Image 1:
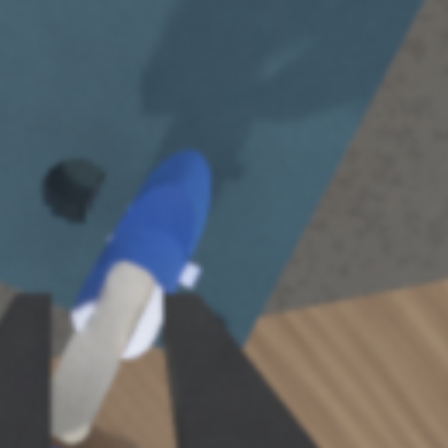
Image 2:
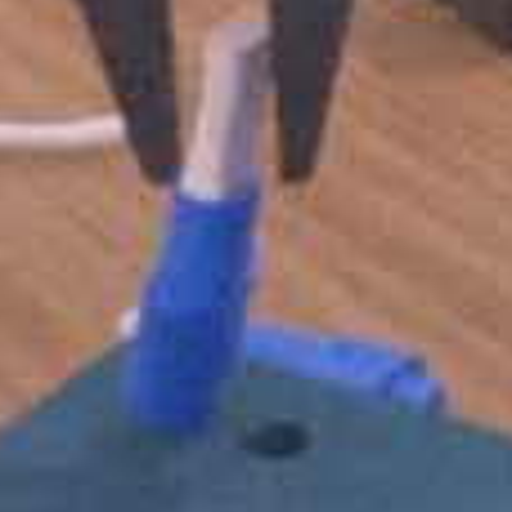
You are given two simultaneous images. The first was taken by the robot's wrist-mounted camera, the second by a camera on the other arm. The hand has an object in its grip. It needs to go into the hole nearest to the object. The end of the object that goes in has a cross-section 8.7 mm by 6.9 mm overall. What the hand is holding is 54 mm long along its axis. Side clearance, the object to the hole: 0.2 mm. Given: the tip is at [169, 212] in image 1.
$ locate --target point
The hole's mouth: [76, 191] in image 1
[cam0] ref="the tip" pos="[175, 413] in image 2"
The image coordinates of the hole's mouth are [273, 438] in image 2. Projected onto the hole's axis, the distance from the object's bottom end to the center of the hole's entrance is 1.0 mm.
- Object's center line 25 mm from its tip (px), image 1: [134, 281]
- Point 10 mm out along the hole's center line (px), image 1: [72, 222]
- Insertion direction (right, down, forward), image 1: [0.07, -0.25, 0.96]
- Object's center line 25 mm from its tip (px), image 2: [207, 243]
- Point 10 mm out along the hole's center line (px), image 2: [273, 365]
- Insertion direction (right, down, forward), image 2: [0.02, 0.96, 0.28]
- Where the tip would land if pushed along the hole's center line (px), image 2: [175, 420]
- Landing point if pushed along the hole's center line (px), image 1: [169, 209]
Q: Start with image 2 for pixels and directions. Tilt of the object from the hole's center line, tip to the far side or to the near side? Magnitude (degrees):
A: 7° to the far side
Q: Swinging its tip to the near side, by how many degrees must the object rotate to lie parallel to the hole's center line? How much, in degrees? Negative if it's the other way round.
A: 7
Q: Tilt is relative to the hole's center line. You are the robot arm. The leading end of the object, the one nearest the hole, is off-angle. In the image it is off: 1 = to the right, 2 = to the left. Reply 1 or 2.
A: 2
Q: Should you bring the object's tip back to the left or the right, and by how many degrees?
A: The right, 9°
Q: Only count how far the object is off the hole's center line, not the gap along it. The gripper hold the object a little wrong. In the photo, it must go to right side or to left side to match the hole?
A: Right side
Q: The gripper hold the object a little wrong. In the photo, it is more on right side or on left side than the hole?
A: Left side
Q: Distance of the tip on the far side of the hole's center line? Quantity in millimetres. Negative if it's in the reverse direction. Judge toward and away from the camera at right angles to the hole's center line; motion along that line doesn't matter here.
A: 4.0
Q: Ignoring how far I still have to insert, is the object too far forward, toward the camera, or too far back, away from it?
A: It's too far back.
